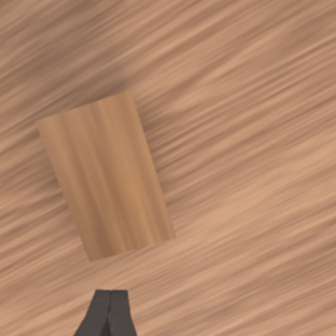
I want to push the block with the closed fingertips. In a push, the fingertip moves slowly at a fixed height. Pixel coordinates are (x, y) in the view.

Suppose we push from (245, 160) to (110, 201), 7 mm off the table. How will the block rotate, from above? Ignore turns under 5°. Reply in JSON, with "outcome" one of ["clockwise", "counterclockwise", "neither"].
{"outcome": "clockwise"}
